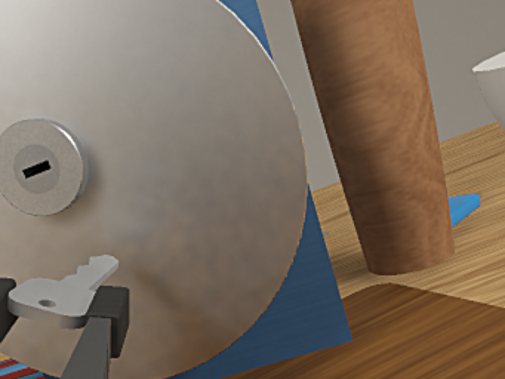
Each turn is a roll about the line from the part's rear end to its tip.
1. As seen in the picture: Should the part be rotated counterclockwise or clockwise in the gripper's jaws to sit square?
counterclockwise
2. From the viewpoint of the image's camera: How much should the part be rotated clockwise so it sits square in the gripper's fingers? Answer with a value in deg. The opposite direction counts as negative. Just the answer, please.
-9
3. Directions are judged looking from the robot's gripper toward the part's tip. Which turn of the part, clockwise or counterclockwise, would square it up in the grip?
counterclockwise
